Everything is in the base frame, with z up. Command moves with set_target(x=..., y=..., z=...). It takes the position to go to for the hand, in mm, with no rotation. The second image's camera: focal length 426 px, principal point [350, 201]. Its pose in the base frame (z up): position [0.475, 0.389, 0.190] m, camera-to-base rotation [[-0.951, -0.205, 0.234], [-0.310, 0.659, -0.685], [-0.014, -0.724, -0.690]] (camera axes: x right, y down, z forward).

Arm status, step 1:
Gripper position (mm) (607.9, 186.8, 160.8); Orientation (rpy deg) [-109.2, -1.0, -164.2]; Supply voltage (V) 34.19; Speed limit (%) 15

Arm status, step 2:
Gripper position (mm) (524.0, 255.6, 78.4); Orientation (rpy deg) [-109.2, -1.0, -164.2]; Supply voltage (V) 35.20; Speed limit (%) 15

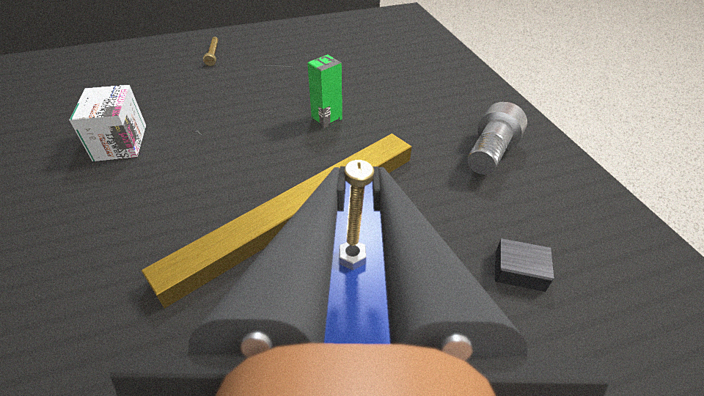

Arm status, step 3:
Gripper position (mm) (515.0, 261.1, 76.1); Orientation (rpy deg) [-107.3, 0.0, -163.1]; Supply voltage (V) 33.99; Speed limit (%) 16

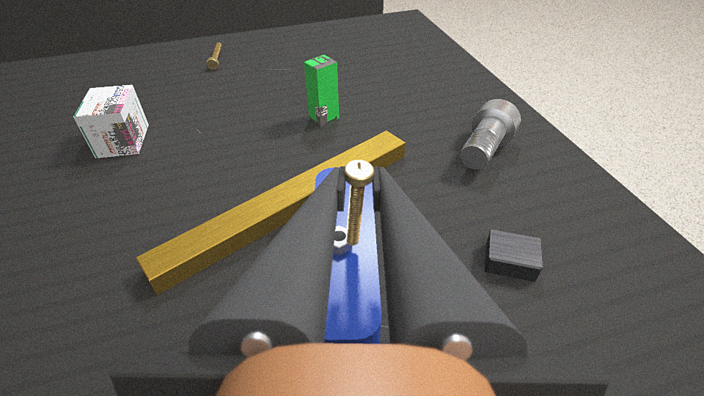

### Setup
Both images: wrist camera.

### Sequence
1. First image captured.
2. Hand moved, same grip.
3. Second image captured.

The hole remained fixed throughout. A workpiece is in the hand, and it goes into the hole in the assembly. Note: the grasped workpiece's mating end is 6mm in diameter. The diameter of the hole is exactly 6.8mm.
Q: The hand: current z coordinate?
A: 76.1 mm
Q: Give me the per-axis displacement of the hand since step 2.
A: (-9.0, 5.5, -2.3)
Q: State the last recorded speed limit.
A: 16%
